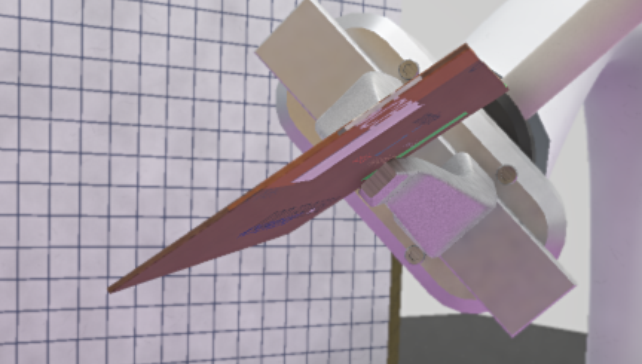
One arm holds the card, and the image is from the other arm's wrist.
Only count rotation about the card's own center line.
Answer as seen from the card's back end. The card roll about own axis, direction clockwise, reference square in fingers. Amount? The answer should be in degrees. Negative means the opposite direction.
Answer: -10

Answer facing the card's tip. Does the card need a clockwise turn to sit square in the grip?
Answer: No

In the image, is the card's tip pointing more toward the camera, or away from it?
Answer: Toward

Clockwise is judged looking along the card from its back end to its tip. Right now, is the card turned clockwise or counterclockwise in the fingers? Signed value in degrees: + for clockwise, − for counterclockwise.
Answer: -10

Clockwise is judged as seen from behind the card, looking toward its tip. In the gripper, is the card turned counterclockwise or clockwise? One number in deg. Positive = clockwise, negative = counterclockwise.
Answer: -10
